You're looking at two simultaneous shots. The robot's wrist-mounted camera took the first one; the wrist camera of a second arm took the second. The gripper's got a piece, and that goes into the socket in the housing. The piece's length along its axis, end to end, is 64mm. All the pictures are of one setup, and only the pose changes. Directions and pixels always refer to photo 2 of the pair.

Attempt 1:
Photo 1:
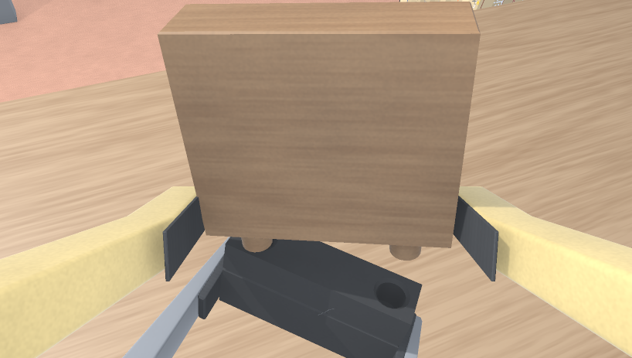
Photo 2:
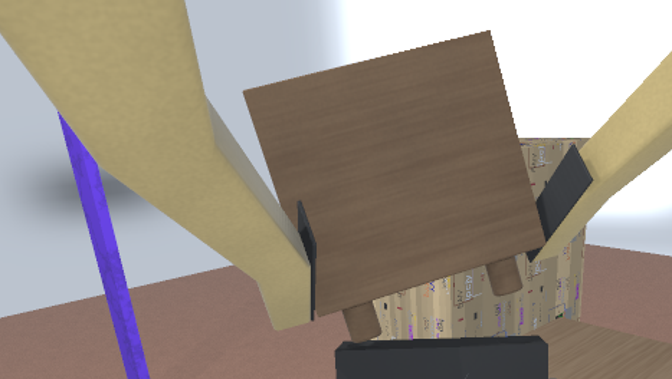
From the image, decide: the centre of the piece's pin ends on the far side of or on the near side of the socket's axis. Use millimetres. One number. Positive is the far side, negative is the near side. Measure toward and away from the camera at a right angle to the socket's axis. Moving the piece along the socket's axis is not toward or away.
0

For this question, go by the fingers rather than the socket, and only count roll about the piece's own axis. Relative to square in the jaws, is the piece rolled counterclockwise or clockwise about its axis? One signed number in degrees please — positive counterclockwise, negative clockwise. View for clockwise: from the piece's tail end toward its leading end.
-7.3
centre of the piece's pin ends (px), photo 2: (439, 315)

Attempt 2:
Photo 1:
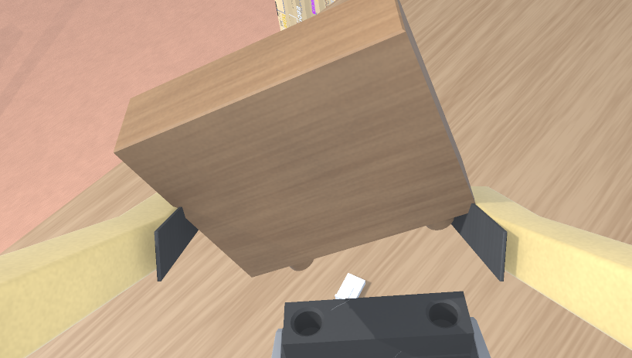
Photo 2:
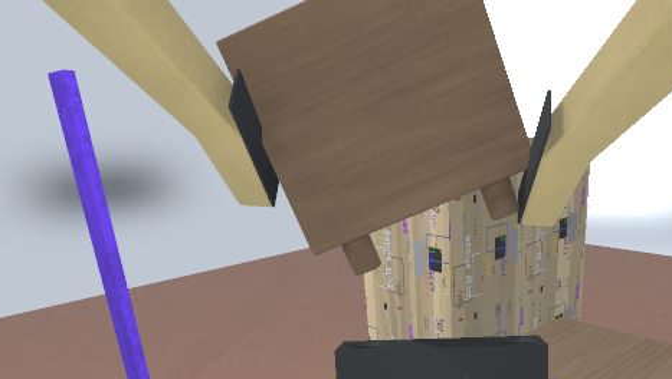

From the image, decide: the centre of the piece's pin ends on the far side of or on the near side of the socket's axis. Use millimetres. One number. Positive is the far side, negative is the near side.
7

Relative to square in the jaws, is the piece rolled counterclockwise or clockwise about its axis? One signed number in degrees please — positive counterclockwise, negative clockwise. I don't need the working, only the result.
2.4
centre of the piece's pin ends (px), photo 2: (436, 243)

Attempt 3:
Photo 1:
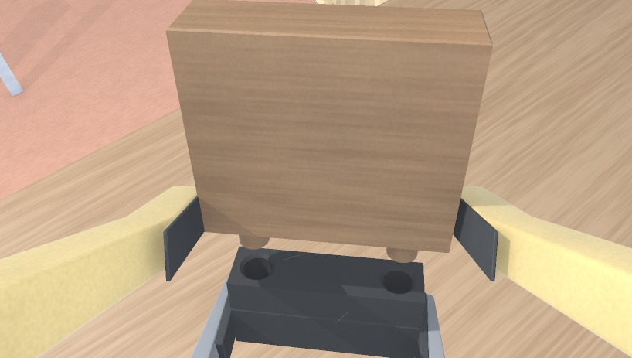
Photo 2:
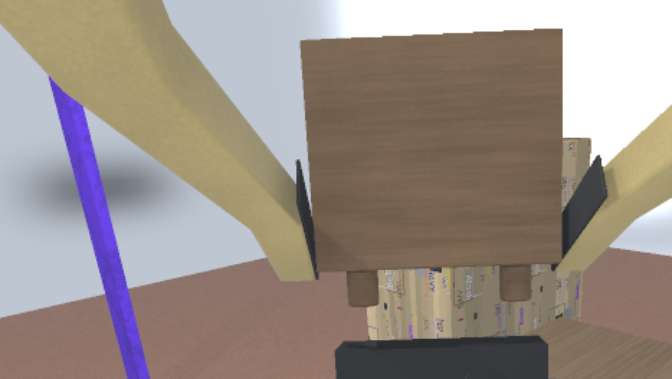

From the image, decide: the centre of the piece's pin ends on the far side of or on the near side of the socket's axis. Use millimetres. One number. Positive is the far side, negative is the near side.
0

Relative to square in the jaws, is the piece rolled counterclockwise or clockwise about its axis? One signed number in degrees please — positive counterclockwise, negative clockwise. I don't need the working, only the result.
-7.2
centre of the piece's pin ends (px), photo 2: (439, 303)

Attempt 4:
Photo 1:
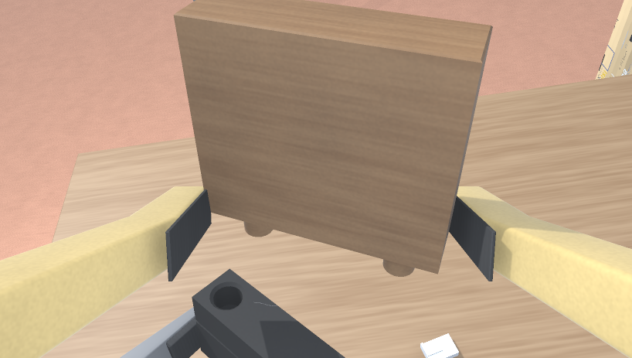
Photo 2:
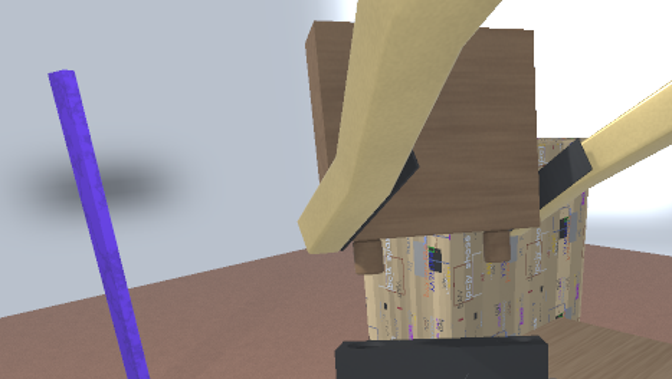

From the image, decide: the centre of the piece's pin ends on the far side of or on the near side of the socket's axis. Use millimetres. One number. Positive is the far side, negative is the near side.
20

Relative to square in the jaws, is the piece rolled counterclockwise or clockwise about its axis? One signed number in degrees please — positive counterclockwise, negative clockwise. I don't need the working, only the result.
-20.7
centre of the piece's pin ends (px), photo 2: (436, 267)

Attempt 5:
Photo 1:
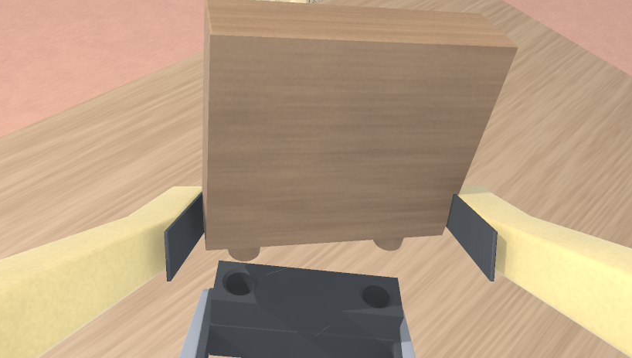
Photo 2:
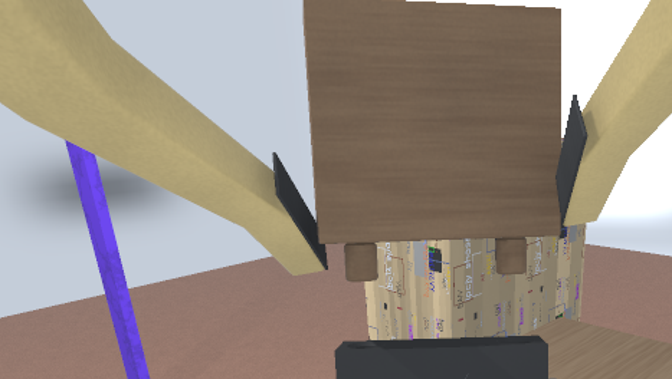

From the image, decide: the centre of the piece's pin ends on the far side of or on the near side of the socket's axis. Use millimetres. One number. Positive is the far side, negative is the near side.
0

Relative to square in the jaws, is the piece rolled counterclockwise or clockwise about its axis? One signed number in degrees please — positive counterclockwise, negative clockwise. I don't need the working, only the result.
12.9
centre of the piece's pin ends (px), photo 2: (438, 277)
